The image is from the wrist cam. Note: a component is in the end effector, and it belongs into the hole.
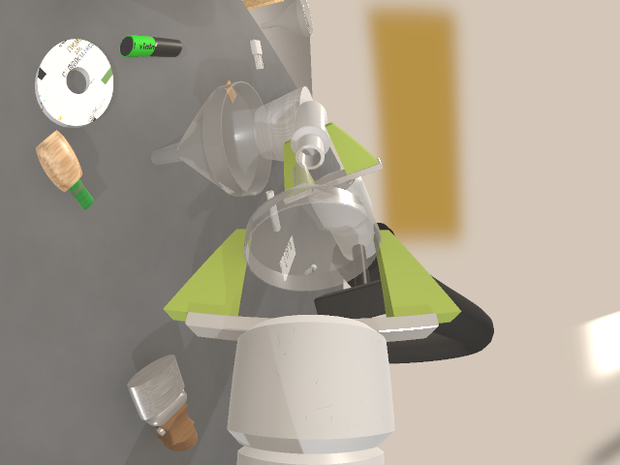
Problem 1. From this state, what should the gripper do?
Tilt the component's back end 7.1 degrees to the left, pivoting on its tip. Move the component 6.4 mm to the right and 4.8 mm away from the viewer. Then push it straight in.
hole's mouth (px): [309, 157]
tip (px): [300, 168]
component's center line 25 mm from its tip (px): [303, 191]
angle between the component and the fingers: 7.2 degrees
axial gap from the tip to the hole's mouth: 24.8 mm
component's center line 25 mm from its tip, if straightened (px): [298, 191]
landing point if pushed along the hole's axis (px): [301, 151]
